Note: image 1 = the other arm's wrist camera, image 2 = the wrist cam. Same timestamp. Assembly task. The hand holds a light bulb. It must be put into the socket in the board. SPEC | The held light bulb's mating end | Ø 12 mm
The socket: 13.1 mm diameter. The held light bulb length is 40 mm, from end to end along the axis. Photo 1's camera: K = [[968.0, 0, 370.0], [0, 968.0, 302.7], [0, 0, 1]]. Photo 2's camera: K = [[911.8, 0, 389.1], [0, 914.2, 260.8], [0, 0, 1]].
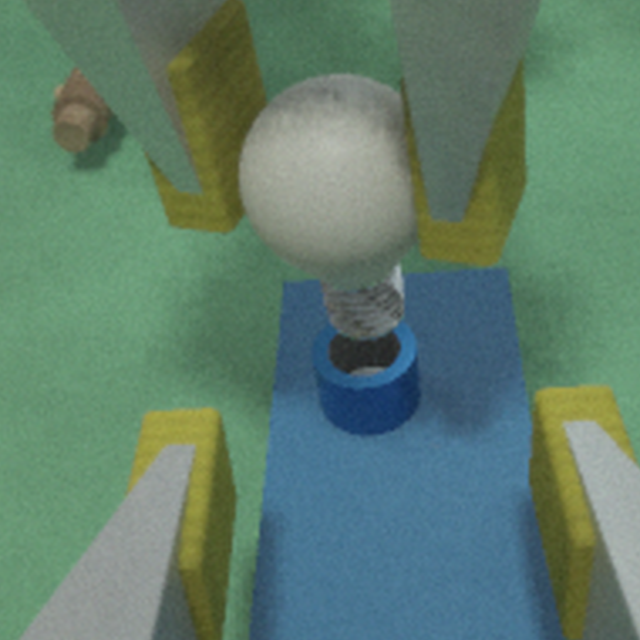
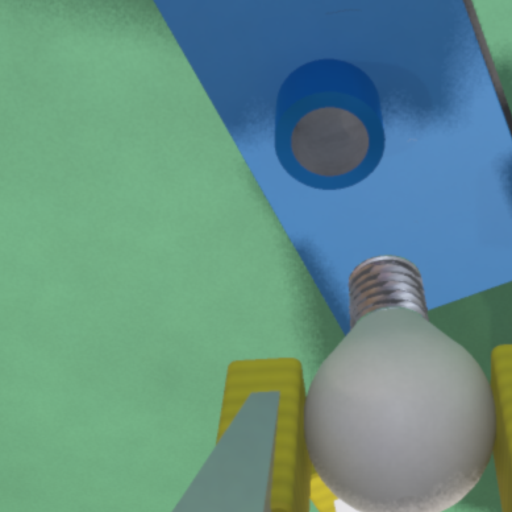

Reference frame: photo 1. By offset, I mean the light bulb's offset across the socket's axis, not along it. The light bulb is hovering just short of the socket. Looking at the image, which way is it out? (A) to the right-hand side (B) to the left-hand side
A
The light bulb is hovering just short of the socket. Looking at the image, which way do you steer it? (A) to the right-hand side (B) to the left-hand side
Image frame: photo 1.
B
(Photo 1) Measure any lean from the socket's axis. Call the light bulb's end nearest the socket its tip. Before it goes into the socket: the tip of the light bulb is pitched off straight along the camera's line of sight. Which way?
Away from the lens
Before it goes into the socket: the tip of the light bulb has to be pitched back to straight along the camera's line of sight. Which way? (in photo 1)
Toward the lens
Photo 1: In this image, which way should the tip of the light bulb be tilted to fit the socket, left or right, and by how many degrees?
Left, 2.7 degrees
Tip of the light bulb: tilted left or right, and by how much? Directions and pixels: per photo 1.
Right by 2.7°
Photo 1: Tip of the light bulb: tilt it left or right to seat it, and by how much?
Left by 2.7°
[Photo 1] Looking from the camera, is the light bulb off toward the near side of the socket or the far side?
Near side
